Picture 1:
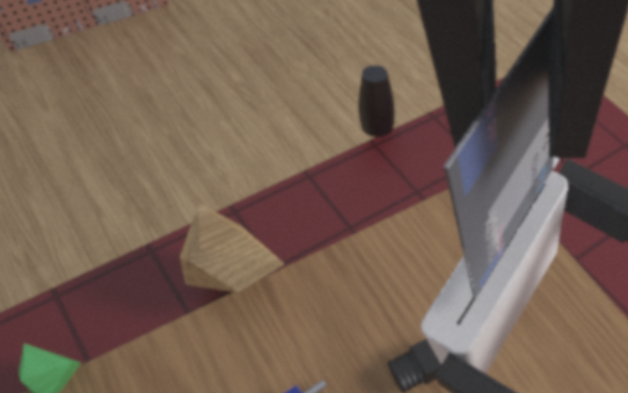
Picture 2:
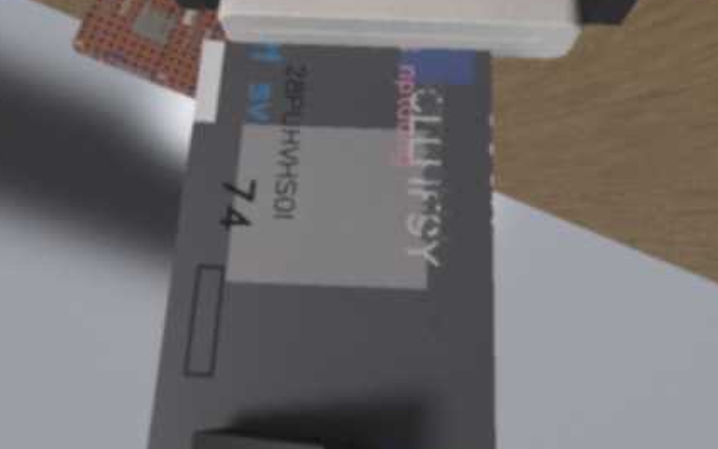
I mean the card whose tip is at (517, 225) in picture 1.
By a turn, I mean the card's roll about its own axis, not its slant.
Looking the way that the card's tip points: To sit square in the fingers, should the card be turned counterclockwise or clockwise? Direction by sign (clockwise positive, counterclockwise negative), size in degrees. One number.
-28
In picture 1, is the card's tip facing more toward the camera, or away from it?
Away
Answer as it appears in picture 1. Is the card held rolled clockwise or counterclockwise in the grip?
Clockwise
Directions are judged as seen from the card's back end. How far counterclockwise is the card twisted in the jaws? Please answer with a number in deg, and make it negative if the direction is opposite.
-28
